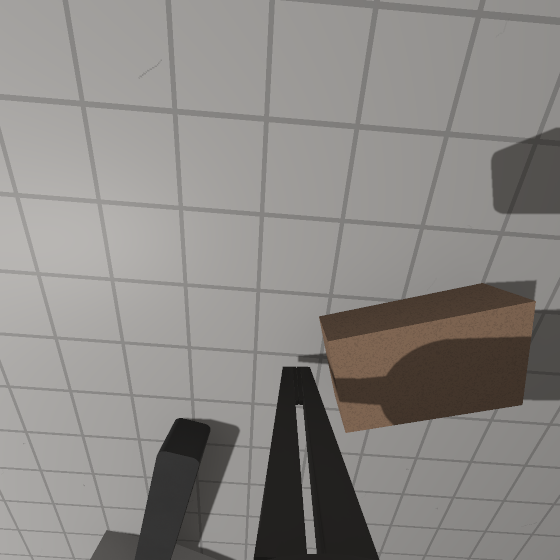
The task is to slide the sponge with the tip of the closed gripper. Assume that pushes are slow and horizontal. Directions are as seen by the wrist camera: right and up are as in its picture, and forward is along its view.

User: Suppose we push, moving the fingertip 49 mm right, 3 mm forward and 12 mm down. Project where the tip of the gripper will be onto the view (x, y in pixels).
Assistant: (372, 384)

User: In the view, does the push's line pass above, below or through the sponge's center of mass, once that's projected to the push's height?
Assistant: Below it

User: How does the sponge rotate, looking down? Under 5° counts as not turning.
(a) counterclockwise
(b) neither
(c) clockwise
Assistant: a

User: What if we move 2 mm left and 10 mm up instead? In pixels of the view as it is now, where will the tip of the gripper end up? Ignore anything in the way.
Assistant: (292, 352)

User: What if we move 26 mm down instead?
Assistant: (296, 409)

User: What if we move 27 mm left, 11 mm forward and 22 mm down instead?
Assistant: (255, 393)

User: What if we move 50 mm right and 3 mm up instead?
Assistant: (375, 363)
